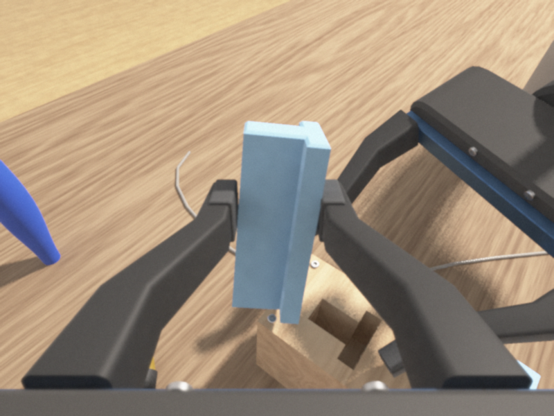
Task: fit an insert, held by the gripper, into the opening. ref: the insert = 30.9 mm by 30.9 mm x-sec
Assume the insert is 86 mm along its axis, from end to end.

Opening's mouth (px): (341, 325)
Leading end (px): (264, 300)
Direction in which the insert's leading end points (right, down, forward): [-0.11, 0.88, 0.47]
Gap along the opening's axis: 15 mm
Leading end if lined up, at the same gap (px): (346, 312)
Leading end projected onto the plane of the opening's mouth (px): (263, 314)
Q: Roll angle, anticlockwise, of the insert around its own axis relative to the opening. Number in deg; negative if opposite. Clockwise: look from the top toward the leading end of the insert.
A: 37
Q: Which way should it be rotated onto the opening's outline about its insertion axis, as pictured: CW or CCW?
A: CW
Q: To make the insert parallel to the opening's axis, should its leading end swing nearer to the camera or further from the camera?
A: Further
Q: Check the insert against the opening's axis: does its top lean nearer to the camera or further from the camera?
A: Further
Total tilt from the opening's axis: 20°
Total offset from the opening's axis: 41 mm
